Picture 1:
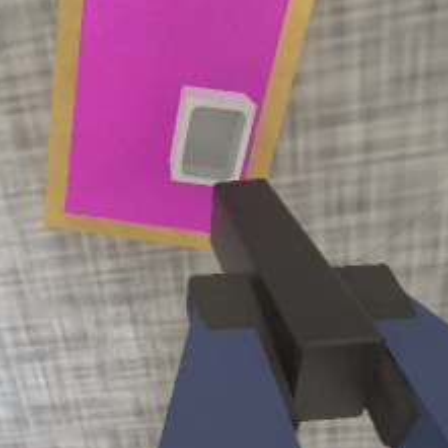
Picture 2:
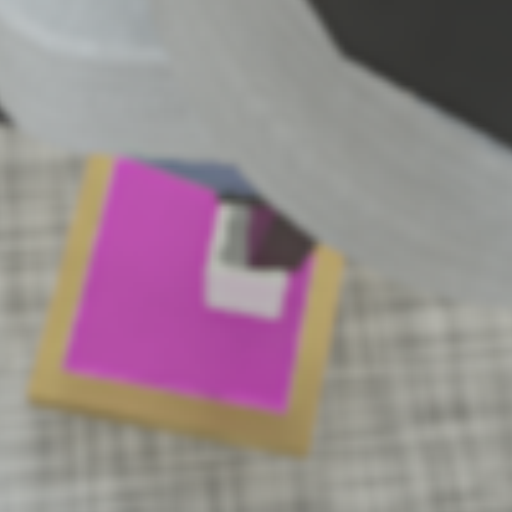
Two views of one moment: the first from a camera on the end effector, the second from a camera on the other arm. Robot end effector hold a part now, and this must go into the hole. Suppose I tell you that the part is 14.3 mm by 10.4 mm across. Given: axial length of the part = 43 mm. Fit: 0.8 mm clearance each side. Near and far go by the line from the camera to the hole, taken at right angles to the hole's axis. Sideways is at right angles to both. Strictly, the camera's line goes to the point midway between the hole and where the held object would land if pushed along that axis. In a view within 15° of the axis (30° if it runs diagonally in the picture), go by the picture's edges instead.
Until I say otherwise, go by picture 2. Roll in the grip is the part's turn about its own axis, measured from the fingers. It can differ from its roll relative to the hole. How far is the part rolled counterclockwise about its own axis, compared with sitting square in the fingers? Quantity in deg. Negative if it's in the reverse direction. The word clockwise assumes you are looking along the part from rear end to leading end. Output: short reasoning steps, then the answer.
Across its leading end, its midline runs from (249, 234) to (299, 237)
Square in the fingers, that would run from (249, 234) to (299, 237)
So it's rolled about 0°
=> 0
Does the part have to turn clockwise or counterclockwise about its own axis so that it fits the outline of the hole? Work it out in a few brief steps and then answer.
Across its leading end, its midline runs from (249, 234) to (299, 237)
Matched to the hole, that would run from (249, 229) to (298, 242)
So it's rolled about 10° counterclockwise
=> Clockwise
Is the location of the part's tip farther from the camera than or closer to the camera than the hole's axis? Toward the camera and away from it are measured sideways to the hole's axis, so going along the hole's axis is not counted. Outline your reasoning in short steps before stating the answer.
Picture 2: leading end at (274, 235), hole at (253, 235)
Picture 1: leading end at (237, 212), hole at (212, 144)
Let g be the gap along the axis, d the offset away from picture 2's camera, and s the offset to the right in picture 2
s ≈ 3.9 mm
In picture 2 it looks 0.2 mm out along the axis: 0.45 g + 0.89 d - 0.01 s = 0.2
In picture 1 it looks 14.0 mm out along the axis: 0.27 g - 0.85 d + 0.45 s = 14.0
Solving: g = 17.8 mm, d = -8.7 mm
=> Closer
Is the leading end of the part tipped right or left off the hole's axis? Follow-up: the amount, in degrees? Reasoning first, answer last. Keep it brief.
Leading end at (274, 235)
10 mm back along its center line: (284, 218)
If it were straight, that would be at (277, 210)
The difference has a component of 8.1 px right
At about 5.63 px/mm, that's 8.1 / 5.63 = 1.4 mm
Its rear end leans asin(1.4 / 10) = 8° that way, so its leading end points left
=> Left, 8°
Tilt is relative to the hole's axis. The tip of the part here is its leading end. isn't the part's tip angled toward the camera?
no
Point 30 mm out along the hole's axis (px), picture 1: (231, 189)
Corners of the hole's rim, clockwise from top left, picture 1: (192, 104), (247, 112), (231, 181), (179, 174)
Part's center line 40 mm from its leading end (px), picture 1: (322, 363)
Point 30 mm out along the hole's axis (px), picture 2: (260, 160)
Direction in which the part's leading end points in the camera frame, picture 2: [-0.14, 0.27, 0.95]
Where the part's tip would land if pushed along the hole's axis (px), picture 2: (269, 276)
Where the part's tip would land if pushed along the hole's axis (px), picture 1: (225, 182)
